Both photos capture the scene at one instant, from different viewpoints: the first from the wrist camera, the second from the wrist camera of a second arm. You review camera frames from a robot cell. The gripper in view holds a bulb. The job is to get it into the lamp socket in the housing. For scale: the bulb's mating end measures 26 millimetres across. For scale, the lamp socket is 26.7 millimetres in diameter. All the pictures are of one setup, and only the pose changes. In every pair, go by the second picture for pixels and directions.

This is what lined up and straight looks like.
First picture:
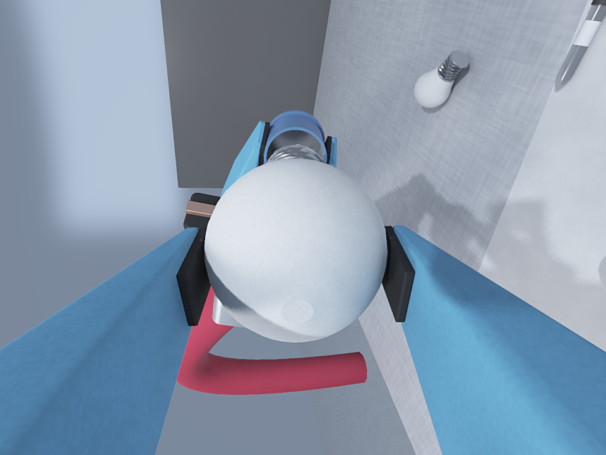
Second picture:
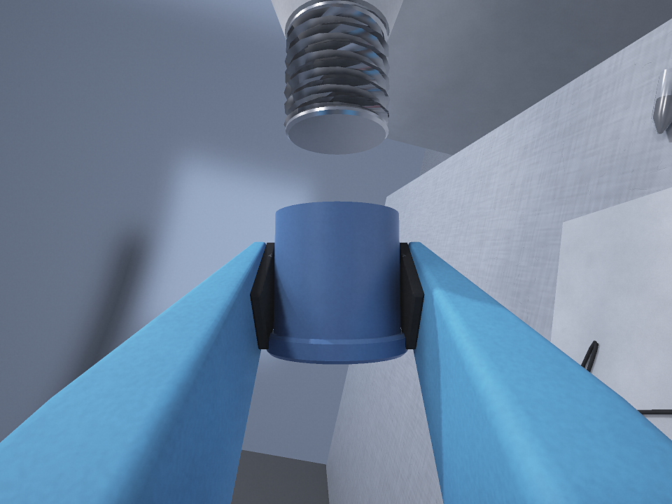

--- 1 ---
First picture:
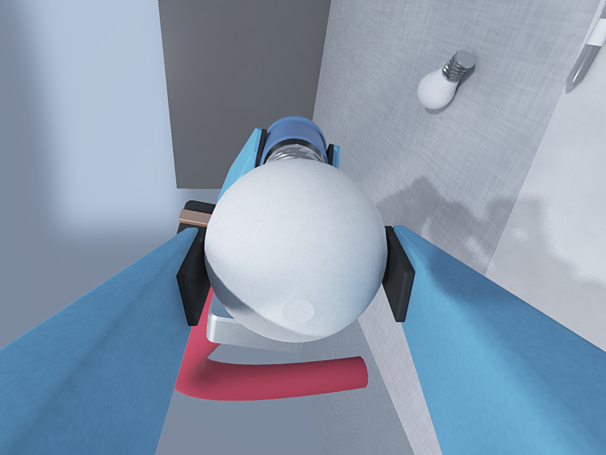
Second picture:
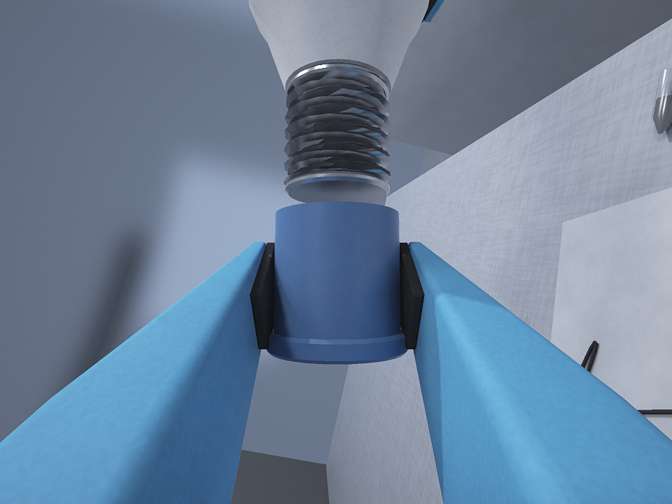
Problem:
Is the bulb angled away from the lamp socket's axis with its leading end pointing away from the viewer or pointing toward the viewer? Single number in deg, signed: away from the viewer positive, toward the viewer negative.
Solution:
0

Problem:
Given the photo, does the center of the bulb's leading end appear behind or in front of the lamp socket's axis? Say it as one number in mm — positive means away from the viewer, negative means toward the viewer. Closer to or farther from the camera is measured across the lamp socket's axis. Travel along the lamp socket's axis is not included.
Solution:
0.0

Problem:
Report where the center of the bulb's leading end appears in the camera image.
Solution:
(337, 195)

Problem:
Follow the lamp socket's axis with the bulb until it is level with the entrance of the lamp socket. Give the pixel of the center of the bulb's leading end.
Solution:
(337, 215)

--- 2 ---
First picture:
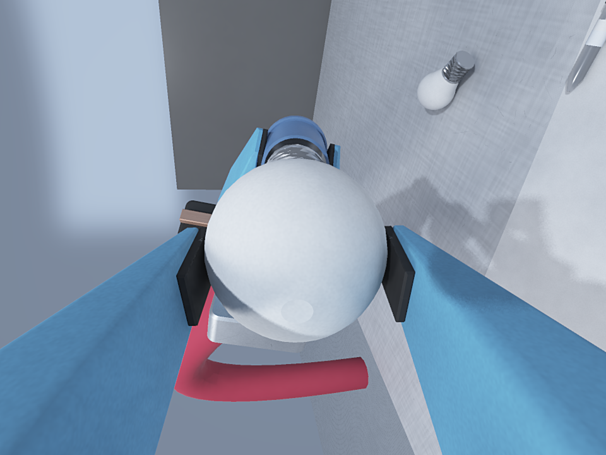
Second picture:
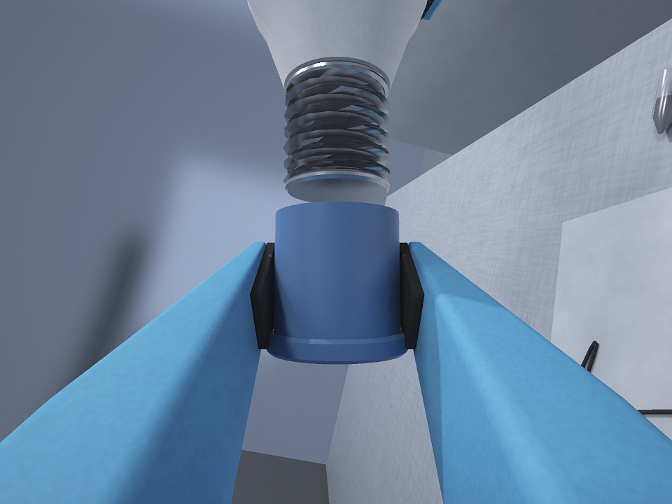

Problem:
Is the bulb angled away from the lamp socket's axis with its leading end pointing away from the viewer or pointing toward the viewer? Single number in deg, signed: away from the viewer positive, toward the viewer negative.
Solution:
0

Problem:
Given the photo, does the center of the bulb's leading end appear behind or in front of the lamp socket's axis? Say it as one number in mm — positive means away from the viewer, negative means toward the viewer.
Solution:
0.0

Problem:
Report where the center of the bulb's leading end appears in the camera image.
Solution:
(337, 192)

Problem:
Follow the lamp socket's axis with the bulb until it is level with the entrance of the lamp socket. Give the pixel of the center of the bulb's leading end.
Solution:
(337, 215)

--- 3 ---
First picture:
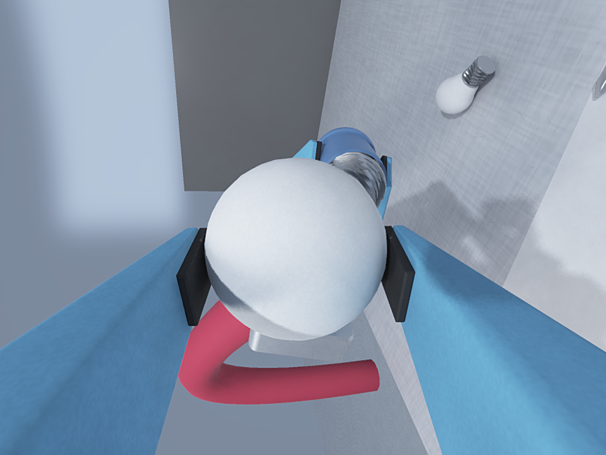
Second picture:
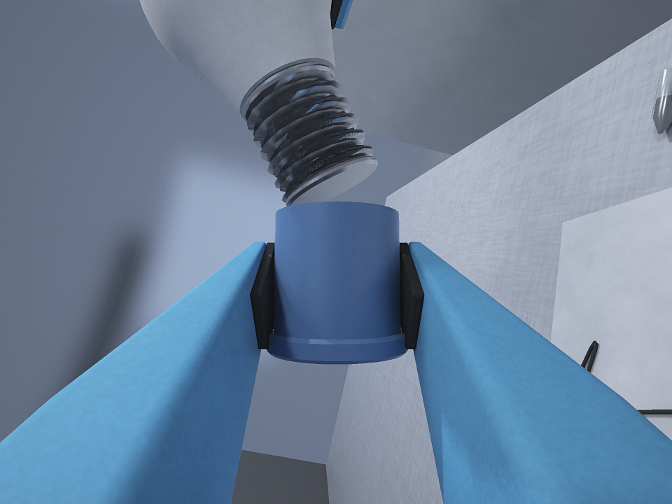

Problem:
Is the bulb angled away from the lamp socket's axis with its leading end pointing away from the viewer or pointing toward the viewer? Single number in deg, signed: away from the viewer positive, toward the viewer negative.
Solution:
3

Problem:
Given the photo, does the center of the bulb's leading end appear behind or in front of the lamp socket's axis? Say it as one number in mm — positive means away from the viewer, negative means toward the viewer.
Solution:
2.5

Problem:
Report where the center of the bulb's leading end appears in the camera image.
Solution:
(333, 188)

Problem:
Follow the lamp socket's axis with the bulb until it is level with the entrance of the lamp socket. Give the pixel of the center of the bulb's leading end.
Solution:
(333, 217)

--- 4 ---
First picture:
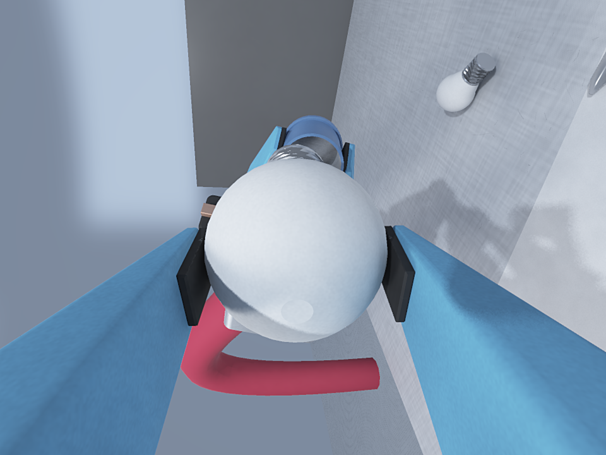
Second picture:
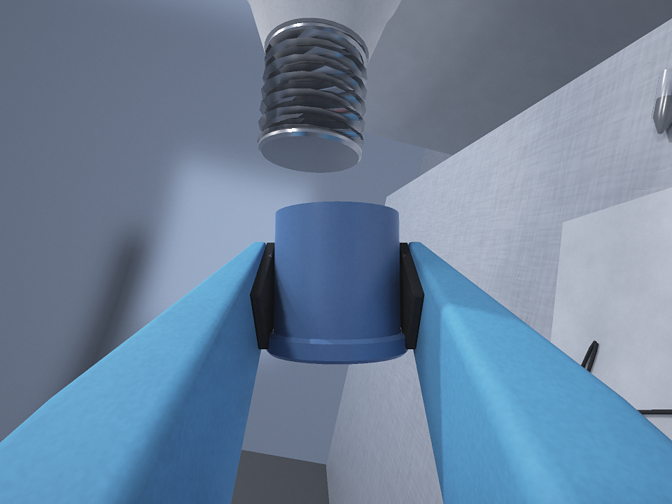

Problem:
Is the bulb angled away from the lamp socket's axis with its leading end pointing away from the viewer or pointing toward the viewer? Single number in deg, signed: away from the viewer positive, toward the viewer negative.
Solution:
-1

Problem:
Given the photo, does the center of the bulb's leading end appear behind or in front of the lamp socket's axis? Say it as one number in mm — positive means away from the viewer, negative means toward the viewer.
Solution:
0.3

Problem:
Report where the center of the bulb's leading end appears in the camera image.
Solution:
(310, 156)

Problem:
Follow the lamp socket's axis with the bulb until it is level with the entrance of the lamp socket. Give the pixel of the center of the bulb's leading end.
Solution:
(310, 215)

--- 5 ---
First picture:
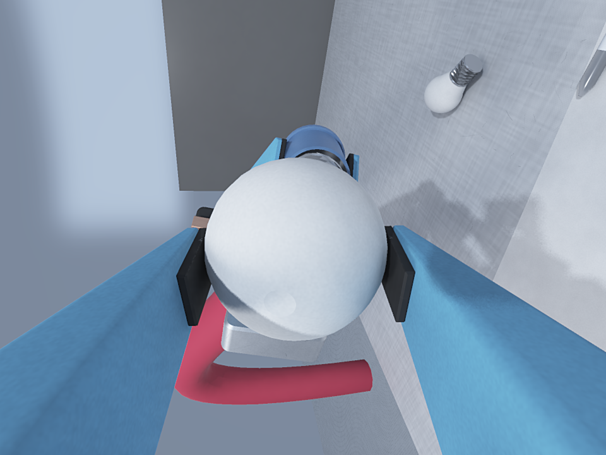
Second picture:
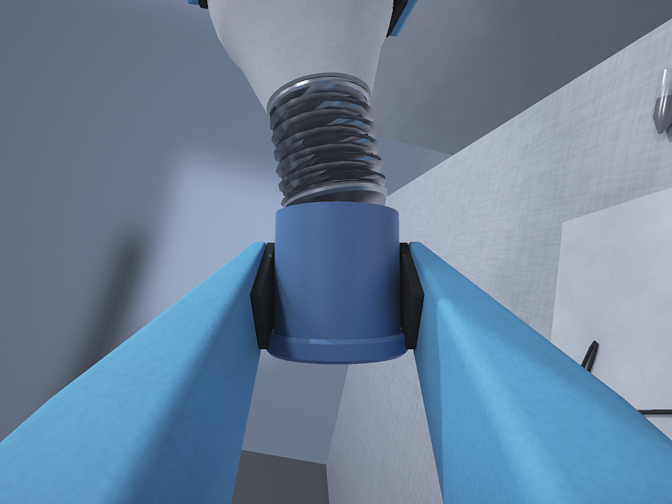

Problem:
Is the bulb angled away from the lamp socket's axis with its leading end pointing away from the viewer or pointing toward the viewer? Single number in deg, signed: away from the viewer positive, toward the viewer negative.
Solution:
-2

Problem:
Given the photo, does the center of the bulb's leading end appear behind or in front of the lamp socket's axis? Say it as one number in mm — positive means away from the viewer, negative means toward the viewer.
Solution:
-0.3

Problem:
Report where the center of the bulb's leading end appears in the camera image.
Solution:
(336, 206)

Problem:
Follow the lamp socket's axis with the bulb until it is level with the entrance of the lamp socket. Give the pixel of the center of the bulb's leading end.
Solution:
(336, 215)
